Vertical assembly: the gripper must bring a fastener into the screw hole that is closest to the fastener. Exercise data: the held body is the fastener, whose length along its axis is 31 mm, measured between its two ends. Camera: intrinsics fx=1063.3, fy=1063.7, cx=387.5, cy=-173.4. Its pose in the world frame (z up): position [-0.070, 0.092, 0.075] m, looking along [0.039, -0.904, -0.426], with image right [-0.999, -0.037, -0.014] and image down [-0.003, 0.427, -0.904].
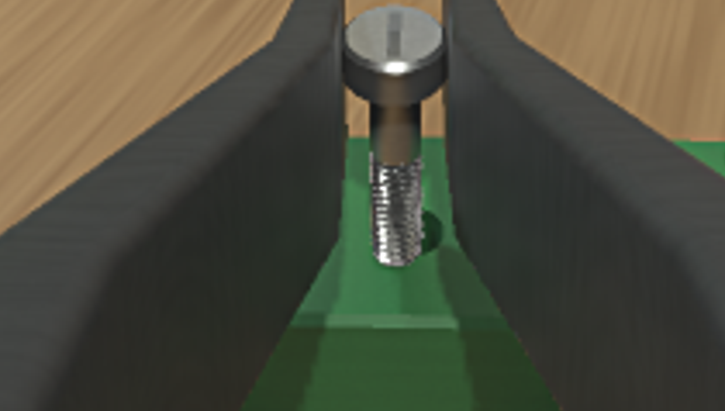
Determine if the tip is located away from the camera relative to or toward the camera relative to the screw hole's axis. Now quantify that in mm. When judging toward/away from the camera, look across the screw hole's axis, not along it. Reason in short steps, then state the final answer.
Tip at [397, 248], screw hole at [413, 231]
Gap along the axis ≈ 0.2 mm
Pushed straight in, it lands at [397, 249]
Its miss has a component of 18.2 px toward the camera
Scale that way ≈ 6.51 px/mm
Offset = 18.2 / 6.51 = 2.8 mm
Final answer: toward, 2.8 mm

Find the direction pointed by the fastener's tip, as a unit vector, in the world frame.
[0.00, 0.00, -1.00]

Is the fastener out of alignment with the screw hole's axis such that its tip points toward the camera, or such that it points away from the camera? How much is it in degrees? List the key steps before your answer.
If it were straight, the fastener would be seen about 43° from end-on
It's seen about 43° from end-on
Its top leans 43 - 43 = 0°
Final answer: 0°

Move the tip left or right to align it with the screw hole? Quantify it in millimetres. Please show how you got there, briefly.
Tip at [397, 248], screw hole at [413, 231]
Gap along the axis ≈ 0.2 mm
Pushed straight in, it lands at [397, 249]
Its miss has a component of 16.3 px left
Scale that way ≈ 8.37 px/mm
Offset = 16.3 / 8.37 = 1.9 mm
Final answer: right, 1.9 mm

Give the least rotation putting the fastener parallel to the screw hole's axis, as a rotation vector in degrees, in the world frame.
[0, 0, 0]

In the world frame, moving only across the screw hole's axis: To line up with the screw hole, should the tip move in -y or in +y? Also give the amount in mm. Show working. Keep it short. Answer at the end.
Move right ≈ 1.9 mm, along [-1.00, -0.03, 0.00]
Move away from the camera ≈ 2.8 mm, along [0.03, -1.00, 0.00]
y: 1.9 × -0.03 + 2.8 × -1.0 = -2.9 mm
Final answer: -y, 2.9 mm
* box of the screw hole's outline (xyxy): [382, 208, 444, 255]
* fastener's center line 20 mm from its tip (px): [395, 115]
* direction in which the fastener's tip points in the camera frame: [0.01, 0.90, 0.43]
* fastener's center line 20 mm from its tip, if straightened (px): [395, 115]
